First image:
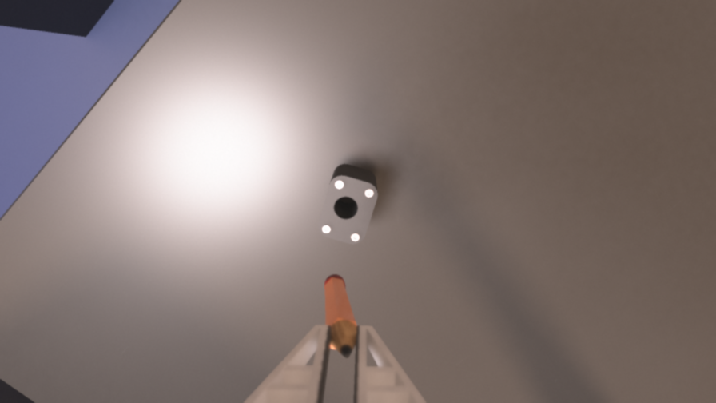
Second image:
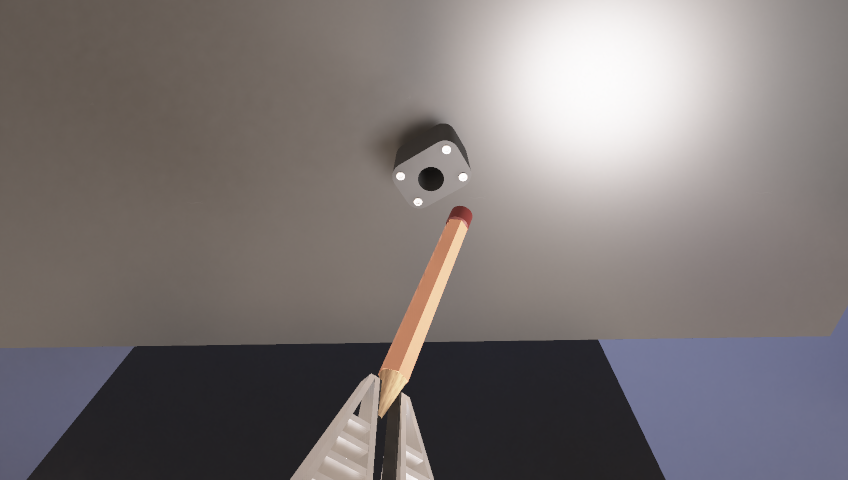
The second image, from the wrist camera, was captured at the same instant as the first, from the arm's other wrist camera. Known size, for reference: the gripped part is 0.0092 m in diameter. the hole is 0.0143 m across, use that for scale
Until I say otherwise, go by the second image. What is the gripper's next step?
Swing the gripped part's back end 18° right and 9° closer to the camera, pivoting on its leading end. Shift the gripped part 13.3 mm left and 9.0 mm farther from the camera. Then push it straight in.
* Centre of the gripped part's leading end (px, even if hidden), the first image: [334, 284]
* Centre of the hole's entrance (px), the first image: [345, 208]
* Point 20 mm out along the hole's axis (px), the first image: [344, 219]
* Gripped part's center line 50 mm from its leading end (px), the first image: [338, 308]
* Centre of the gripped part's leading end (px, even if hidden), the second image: [462, 213]
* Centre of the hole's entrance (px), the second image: [430, 179]
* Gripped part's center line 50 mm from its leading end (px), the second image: [425, 300]
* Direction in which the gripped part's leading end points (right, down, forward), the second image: [0.30, -0.62, 0.73]
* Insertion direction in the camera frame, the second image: [0.00, -0.50, 0.87]
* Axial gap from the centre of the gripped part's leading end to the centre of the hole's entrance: 62.3 mm
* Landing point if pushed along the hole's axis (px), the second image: [454, 161]
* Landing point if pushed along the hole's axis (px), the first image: [342, 233]
